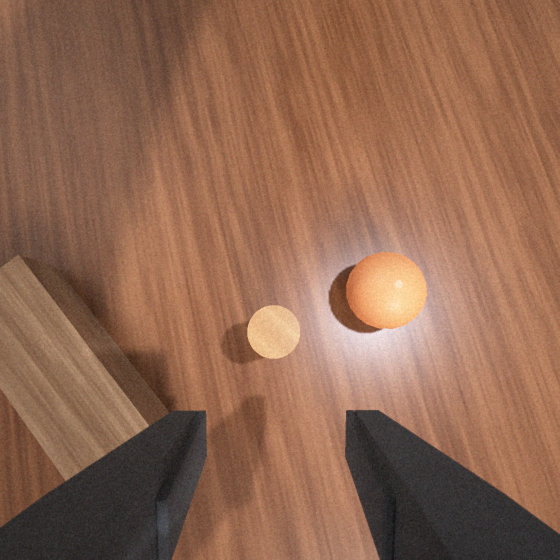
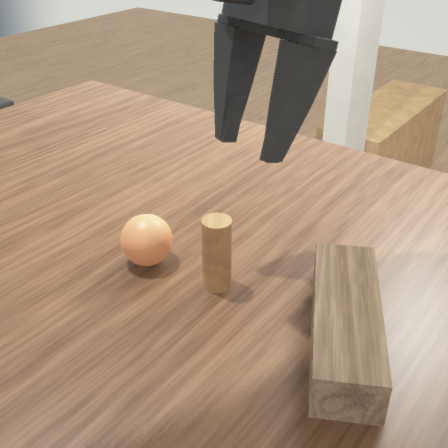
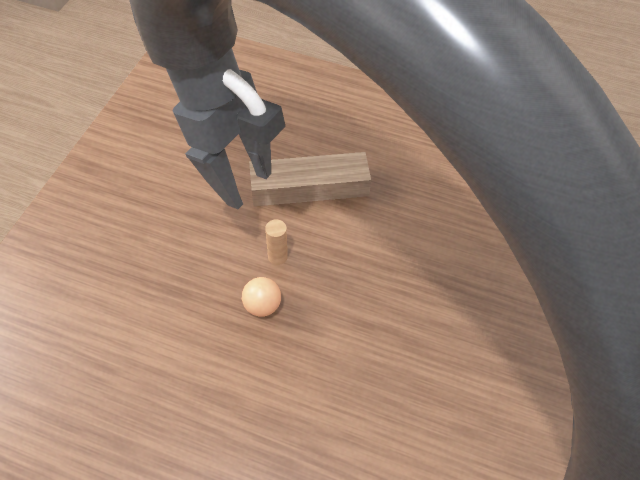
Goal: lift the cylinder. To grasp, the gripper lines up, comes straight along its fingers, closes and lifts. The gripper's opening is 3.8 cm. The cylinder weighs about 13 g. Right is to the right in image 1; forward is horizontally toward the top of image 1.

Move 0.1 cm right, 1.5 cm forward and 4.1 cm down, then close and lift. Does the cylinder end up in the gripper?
No

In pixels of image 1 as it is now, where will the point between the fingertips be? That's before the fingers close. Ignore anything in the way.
(278, 366)

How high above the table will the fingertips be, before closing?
6.2 cm

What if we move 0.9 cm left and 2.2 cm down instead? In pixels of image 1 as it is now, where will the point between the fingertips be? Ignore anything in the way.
(249, 416)

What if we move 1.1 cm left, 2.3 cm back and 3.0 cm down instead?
(243, 481)
